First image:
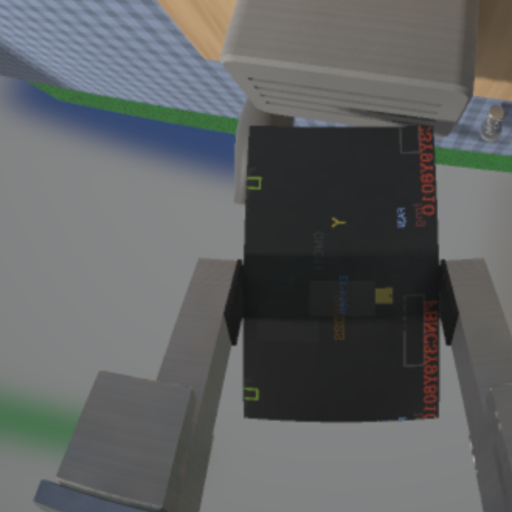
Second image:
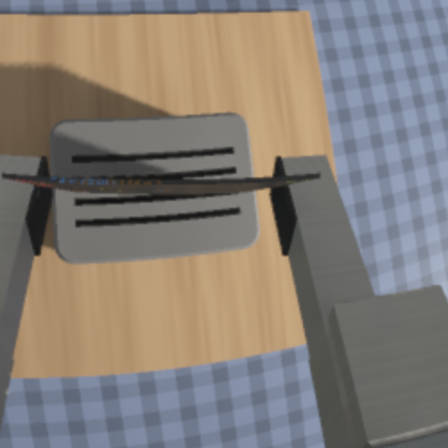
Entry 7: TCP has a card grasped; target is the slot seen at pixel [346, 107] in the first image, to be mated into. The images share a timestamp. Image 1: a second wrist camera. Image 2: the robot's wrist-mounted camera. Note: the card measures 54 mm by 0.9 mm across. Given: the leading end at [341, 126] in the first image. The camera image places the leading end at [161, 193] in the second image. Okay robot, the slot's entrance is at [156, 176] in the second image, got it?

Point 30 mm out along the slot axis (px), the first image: [328, 204]
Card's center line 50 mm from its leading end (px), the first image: [341, 301]
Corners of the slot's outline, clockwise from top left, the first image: [259, 93], [436, 119], [435, 121], [261, 96]
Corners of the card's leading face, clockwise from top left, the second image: [81, 190], [241, 190], [241, 192], [81, 192]
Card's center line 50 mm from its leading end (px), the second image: [161, 188]
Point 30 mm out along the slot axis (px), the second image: [174, 170]
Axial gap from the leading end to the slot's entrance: 0.008 m
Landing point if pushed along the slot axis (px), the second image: [157, 193]
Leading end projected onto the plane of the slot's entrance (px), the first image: [345, 102]
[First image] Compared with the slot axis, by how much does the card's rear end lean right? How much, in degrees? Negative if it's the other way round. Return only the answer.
10
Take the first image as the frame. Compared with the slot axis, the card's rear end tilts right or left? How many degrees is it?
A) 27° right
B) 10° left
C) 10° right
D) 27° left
C
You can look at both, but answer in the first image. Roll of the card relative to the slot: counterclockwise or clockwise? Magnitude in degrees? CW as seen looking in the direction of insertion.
Clockwise, 5°
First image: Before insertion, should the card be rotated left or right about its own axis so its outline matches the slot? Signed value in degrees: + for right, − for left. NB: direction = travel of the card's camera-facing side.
-5
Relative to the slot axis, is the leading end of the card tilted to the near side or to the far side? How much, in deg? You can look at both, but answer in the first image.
Far side, 1°
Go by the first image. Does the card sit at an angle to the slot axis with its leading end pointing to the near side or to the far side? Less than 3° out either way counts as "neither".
neither
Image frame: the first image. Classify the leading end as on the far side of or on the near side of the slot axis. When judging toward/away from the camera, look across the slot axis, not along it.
Near side
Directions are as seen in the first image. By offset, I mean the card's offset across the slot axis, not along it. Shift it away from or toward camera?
Away
